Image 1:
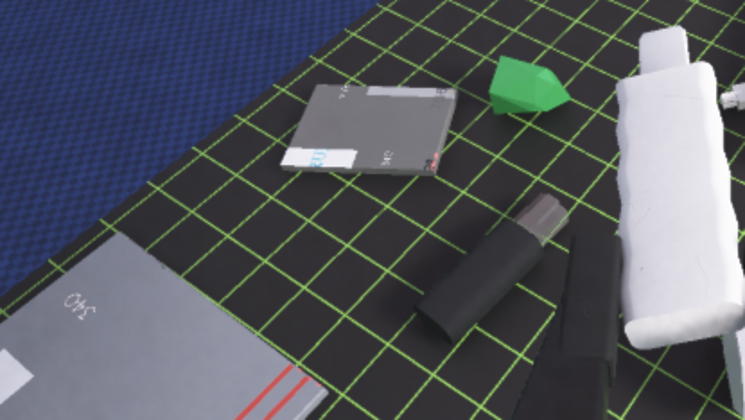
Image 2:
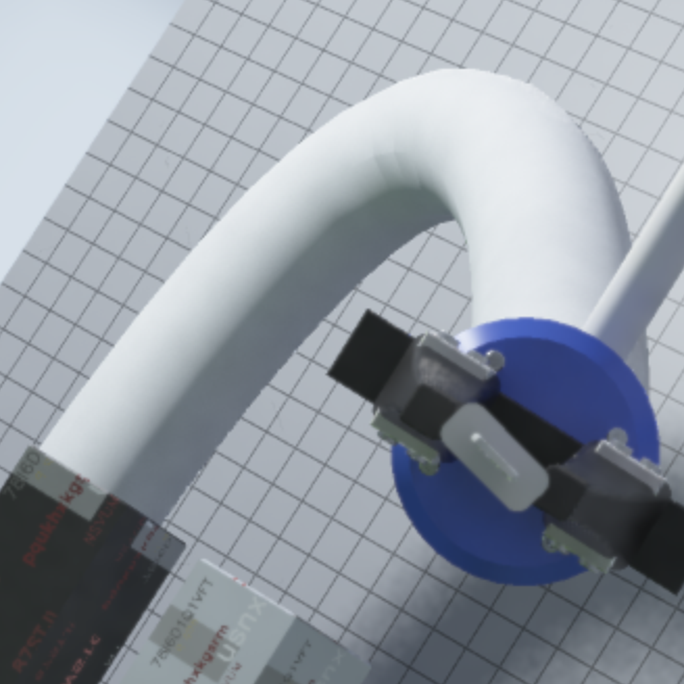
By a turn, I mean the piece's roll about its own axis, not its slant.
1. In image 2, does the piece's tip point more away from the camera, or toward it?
toward

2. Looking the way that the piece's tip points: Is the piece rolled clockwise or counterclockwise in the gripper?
counterclockwise

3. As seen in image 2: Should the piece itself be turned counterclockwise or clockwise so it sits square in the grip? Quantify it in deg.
counterclockwise, 13.2 degrees

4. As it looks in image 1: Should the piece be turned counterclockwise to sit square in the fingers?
no

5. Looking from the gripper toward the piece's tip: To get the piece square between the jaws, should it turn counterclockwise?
no
